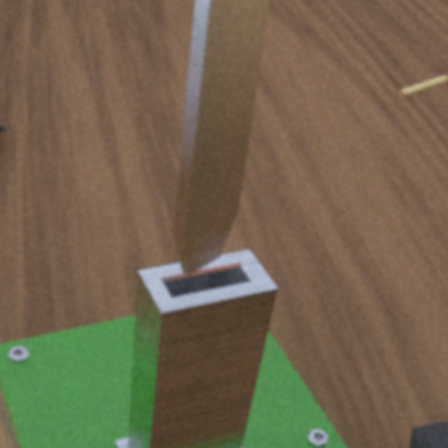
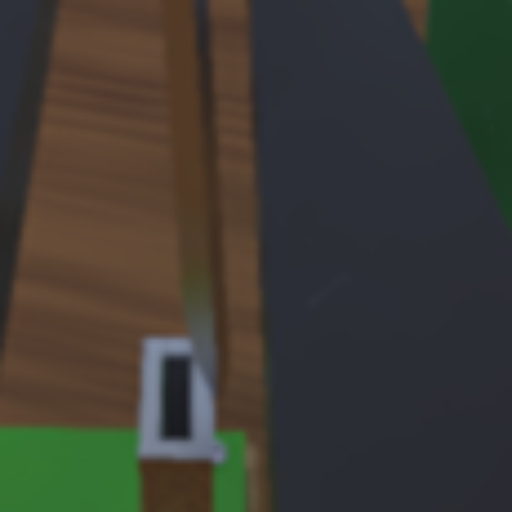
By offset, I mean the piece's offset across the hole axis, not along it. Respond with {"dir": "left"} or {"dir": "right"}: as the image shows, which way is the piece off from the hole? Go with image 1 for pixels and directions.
{"dir": "left"}

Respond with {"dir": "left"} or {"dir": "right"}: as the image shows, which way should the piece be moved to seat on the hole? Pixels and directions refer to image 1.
{"dir": "right"}

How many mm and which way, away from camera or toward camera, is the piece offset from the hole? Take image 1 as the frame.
6.1 mm toward the camera.

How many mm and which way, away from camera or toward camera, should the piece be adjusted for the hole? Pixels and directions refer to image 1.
6.1 mm away from the camera.

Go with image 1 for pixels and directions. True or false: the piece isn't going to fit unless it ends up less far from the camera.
False

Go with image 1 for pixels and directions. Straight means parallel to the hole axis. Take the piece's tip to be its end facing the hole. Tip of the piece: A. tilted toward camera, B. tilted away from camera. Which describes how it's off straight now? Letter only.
A

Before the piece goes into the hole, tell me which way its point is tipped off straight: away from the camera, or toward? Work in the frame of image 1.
Toward

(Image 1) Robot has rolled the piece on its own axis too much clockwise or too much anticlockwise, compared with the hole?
anticlockwise

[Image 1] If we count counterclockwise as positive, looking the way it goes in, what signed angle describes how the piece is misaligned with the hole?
24°

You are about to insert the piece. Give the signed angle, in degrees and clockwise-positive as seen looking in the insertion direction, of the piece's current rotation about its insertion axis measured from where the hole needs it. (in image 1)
-24°
